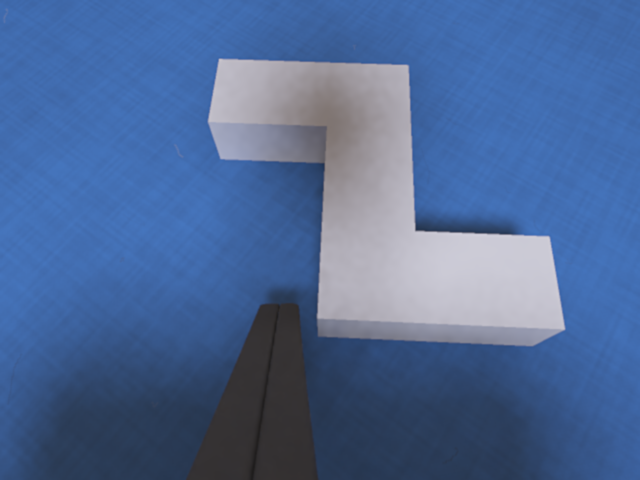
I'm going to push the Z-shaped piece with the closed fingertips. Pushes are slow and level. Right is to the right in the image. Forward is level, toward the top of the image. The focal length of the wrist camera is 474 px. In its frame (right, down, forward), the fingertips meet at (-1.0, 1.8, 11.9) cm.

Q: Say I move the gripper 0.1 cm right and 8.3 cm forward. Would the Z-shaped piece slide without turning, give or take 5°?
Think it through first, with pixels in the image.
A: The push goes from (280, 309) to (291, 59).
In the image, it goes mostly up.
The center of mass is at (365, 193).
The push's line passes left of the center of mass.
Pushing up, left of the center of mass, turns it clockwise.
Answer: No
